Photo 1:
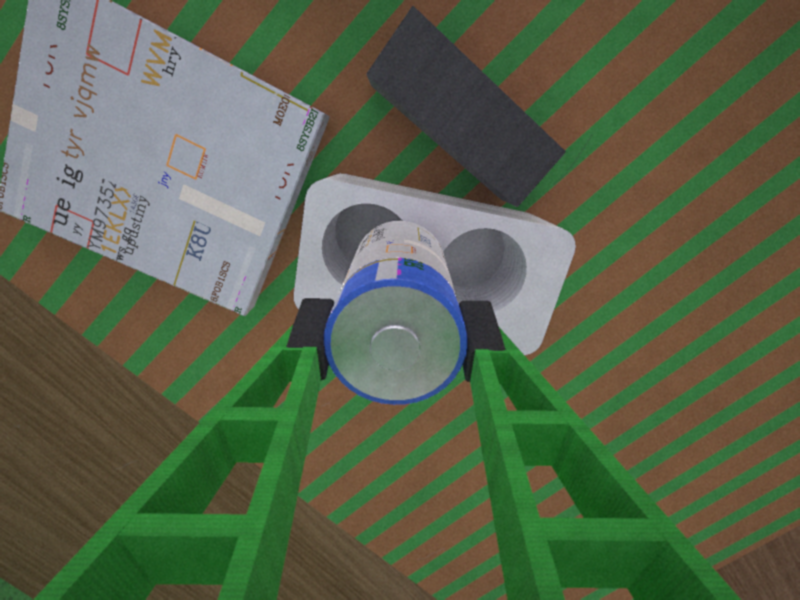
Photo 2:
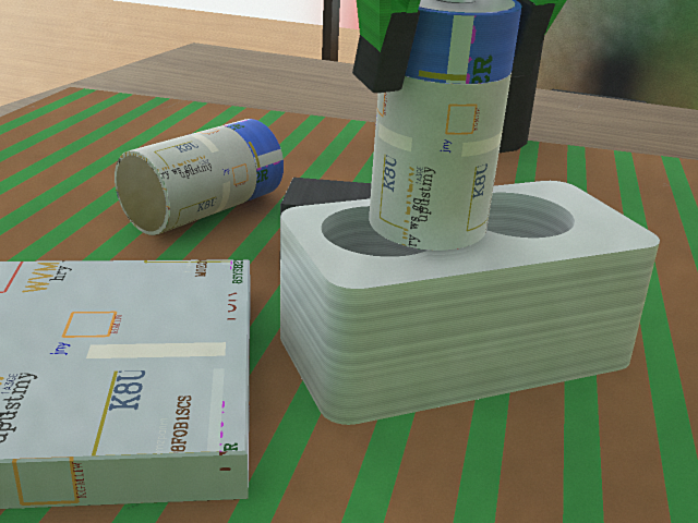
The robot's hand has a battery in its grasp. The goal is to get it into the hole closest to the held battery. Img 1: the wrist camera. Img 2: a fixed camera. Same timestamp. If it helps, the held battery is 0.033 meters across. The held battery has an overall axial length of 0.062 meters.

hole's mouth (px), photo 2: [381, 229]
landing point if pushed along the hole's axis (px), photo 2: [426, 228]
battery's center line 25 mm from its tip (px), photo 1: [398, 289]
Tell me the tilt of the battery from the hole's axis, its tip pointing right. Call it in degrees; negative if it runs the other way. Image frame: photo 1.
1
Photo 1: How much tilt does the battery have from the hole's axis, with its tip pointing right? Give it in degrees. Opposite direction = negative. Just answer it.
1
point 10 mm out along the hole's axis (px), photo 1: [365, 256]
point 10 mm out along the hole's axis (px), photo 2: [383, 196]
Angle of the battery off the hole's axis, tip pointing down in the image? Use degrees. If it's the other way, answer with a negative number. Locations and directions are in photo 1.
-3
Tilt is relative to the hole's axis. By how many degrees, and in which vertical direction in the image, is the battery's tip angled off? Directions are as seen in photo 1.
3° up
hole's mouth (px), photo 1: [367, 250]
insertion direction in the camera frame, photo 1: [0.00, -0.34, 0.94]
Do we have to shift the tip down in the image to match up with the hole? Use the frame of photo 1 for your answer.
no
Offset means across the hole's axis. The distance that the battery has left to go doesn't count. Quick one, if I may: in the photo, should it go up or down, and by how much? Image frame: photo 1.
Up, 5.2 mm
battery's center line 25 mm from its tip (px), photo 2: [437, 138]
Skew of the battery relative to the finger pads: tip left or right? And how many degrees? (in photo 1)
1° right
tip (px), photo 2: [427, 222]
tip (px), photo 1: [399, 265]
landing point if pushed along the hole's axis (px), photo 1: [399, 263]
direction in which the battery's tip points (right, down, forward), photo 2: [-0.05, 0.87, 0.49]
